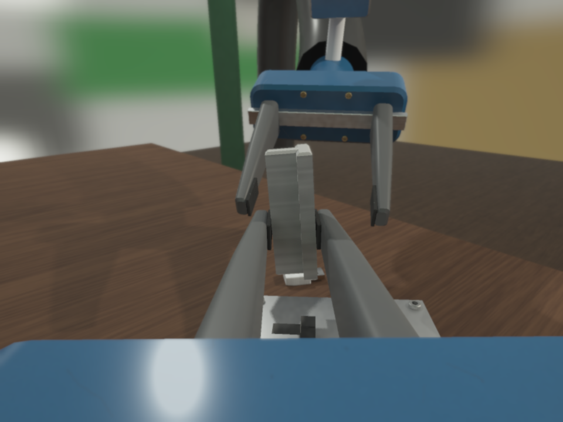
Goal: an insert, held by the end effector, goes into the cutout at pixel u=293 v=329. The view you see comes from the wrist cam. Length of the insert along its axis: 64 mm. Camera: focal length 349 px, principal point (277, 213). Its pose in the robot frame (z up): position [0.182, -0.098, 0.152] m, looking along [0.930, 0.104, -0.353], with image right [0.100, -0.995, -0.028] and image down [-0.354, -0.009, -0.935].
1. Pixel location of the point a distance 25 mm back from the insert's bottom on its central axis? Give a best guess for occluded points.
(293, 227)

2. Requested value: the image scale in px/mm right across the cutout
2.0

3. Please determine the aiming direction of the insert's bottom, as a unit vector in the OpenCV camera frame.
[0.08, 0.92, 0.37]

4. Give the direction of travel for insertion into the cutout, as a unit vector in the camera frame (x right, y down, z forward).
[0.03, 0.94, 0.35]

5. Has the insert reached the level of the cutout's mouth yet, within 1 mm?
No

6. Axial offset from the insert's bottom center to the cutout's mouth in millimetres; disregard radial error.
22.1 mm

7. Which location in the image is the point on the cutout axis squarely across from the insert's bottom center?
(293, 290)

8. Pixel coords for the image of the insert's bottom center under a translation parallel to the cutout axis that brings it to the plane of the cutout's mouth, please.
(296, 307)

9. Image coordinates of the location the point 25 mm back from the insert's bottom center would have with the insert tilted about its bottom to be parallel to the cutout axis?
(295, 226)

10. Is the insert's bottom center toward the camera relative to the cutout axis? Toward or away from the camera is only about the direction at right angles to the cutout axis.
No

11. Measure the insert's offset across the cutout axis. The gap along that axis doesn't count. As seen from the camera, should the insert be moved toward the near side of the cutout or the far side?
near

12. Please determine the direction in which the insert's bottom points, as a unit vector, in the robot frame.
[0.03, -0.05, -1.00]

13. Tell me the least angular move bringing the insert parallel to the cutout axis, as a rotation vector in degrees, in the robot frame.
[3, 2, 0]

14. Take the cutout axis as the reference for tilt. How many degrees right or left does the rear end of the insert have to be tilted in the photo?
3° right.

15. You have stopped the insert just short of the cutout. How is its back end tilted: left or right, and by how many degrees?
Left, 3°

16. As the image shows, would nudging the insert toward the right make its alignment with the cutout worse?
Yes
